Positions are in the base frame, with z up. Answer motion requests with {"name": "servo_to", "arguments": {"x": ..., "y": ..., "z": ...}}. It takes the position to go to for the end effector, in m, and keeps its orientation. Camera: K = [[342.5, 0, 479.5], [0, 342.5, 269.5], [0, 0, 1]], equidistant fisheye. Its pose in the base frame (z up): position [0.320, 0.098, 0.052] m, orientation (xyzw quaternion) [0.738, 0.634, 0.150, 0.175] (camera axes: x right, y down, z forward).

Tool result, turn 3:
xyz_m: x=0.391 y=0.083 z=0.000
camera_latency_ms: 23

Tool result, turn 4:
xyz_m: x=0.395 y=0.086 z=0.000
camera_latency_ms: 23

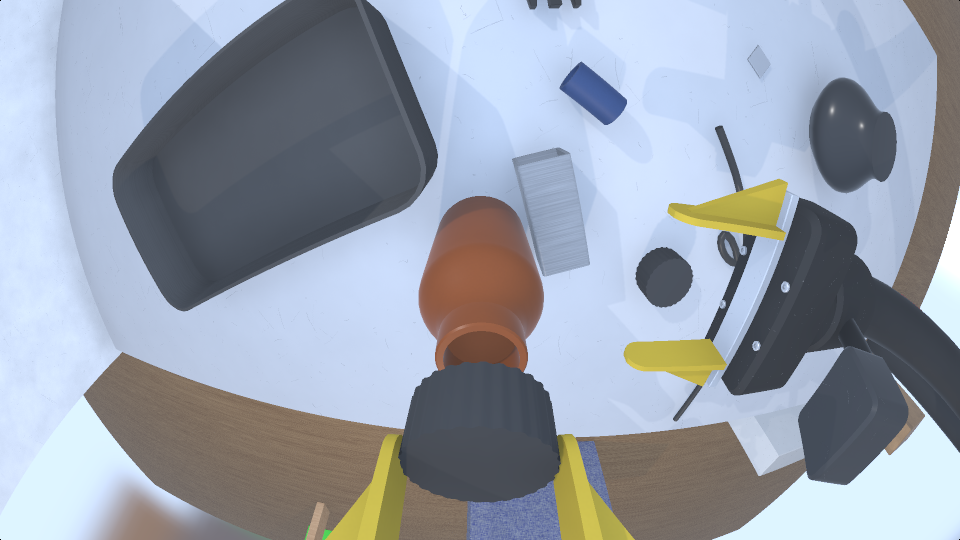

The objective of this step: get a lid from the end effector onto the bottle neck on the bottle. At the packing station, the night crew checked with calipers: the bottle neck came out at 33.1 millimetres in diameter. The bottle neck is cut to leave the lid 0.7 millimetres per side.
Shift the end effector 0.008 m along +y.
{"name": "servo_to", "arguments": {"x": 0.395, "y": 0.094, "z": 0.000}}

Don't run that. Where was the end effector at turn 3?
x=0.391 y=0.083 z=0.000
